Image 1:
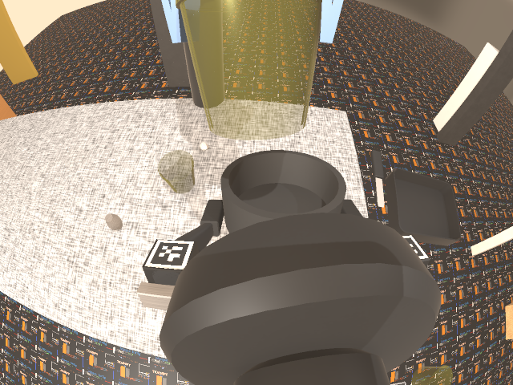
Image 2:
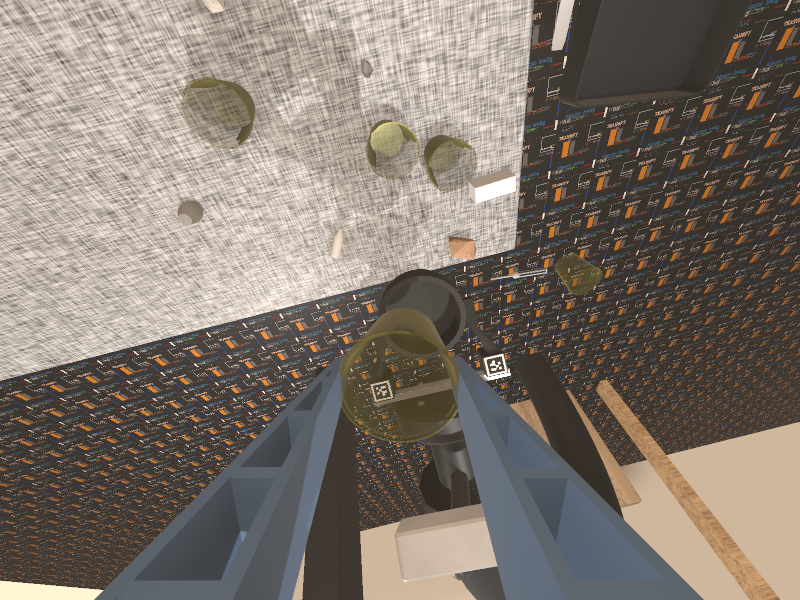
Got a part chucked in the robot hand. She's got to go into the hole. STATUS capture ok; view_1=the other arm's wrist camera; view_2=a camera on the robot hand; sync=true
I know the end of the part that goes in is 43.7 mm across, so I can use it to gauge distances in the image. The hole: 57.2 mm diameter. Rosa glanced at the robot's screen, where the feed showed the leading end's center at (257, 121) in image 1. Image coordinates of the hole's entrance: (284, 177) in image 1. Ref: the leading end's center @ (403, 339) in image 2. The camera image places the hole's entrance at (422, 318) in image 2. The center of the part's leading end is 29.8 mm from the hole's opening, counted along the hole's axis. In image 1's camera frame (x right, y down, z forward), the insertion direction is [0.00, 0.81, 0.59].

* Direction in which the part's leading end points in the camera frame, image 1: [0.04, 0.81, 0.58]
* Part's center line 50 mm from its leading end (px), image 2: (399, 382)
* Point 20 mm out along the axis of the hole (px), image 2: (423, 329)
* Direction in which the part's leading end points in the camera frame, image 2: [0.06, -0.27, 0.96]
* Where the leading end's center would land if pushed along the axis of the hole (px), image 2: (403, 323)
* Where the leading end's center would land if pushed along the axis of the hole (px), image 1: (257, 177)
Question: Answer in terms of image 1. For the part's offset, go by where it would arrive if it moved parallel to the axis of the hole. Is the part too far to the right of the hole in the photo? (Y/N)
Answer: N
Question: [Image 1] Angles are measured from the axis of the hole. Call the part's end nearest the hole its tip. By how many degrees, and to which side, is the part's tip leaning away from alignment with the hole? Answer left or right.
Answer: 2 degrees, right
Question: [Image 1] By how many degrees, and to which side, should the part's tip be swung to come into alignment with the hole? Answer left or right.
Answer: 2 degrees, left
